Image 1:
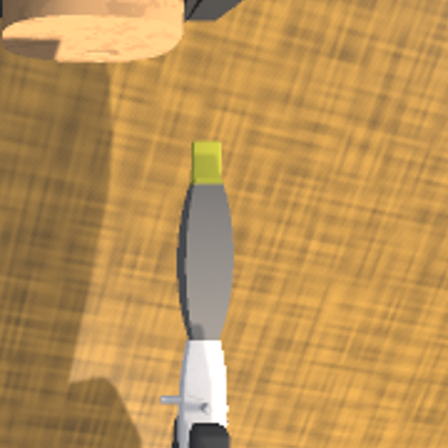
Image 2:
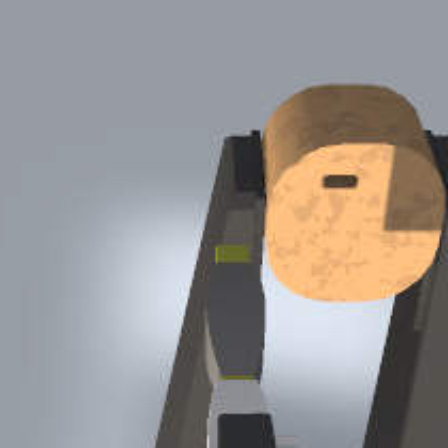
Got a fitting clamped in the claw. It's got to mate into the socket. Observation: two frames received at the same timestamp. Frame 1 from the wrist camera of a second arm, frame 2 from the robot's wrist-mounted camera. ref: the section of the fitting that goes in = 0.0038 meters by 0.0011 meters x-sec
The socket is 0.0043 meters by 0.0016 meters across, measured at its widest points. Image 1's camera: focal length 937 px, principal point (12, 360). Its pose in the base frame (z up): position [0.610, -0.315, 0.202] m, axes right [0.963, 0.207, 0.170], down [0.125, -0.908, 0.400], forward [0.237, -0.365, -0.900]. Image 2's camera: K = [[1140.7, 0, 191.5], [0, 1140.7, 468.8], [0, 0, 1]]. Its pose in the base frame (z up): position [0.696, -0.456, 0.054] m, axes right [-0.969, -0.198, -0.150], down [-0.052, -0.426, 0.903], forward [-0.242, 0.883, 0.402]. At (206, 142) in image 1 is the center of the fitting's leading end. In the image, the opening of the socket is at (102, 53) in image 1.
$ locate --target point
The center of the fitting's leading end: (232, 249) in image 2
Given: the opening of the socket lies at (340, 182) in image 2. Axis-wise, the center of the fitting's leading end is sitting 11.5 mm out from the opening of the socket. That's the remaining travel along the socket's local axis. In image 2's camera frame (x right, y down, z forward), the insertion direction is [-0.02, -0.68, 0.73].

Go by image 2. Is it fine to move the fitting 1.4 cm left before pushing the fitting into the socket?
No. That move goes the wrong way. Shift the fitting 1.4 cm right. Then guide it straight in.
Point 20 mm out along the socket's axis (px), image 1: (98, 206)
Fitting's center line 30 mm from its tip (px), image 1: (202, 370)
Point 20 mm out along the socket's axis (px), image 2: (360, 272)
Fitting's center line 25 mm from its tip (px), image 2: (237, 382)
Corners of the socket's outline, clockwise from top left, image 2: (323, 176), (359, 176), (357, 188), (322, 188)
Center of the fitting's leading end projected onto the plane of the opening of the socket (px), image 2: (228, 199)
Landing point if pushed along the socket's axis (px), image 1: (209, 51)
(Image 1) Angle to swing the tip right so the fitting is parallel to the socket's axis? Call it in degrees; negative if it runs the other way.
+1
